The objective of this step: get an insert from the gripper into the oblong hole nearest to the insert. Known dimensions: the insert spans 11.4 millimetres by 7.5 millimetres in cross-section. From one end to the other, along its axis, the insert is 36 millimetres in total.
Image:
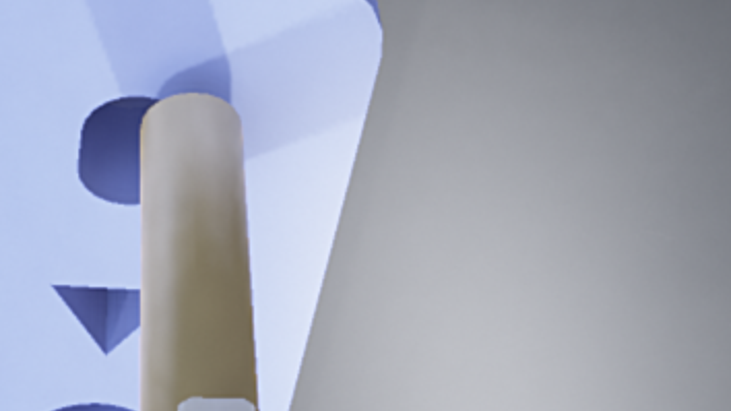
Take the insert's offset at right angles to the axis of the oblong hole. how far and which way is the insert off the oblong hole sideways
4 mm right
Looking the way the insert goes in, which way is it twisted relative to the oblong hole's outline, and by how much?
Counterclockwise, 7°
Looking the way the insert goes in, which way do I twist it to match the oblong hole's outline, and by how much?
Clockwise, 7°
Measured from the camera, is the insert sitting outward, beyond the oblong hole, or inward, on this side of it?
Inward
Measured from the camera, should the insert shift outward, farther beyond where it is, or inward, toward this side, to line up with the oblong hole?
Outward
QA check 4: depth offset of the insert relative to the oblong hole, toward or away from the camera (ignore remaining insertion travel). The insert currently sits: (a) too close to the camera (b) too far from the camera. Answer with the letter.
a
